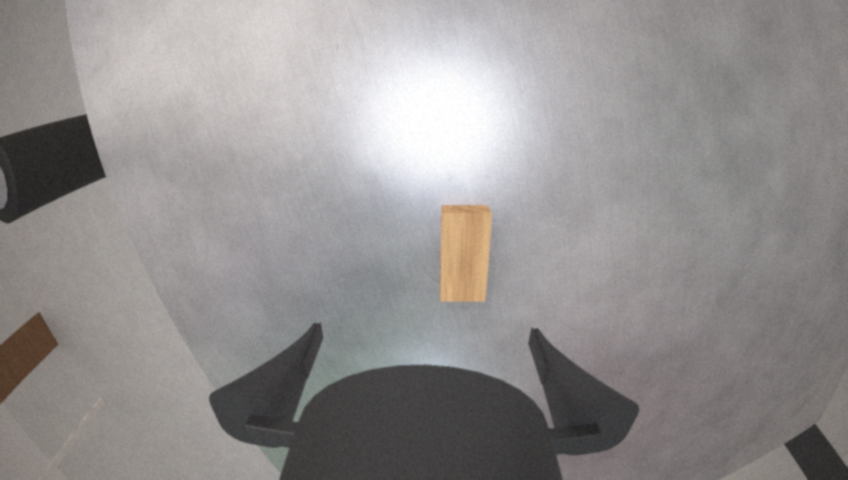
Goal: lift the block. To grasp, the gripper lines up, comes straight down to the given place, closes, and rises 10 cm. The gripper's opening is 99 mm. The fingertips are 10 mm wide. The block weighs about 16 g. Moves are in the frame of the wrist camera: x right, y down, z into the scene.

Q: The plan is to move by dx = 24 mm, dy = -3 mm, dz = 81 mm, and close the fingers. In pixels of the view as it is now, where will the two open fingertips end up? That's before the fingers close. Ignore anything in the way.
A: (387, 298) and (531, 301)

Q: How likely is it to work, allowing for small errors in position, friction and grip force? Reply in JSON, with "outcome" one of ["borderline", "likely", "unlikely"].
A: {"outcome": "borderline"}

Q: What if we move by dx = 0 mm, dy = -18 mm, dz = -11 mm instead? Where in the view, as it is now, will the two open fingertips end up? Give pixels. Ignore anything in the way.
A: (314, 297) and (537, 303)

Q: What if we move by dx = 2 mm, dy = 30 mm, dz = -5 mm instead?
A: (327, 392) and (532, 397)

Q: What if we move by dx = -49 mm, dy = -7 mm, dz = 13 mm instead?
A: (242, 307) and (426, 317)

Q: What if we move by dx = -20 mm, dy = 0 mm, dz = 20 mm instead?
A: (295, 320) and (481, 327)

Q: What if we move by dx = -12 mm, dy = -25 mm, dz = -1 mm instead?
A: (297, 278) and (508, 284)

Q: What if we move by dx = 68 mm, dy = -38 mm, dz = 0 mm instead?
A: (466, 250) and (652, 254)

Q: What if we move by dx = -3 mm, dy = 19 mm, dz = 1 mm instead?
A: (318, 365) and (520, 371)
